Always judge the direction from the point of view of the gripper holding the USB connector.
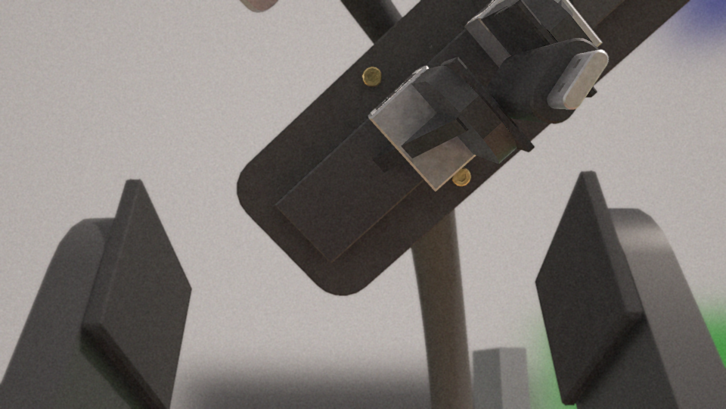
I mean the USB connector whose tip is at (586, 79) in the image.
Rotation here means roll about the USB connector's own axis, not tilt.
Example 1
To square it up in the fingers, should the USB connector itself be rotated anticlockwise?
Yes

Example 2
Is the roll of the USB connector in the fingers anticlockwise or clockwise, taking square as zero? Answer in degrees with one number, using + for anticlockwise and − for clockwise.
-15.9
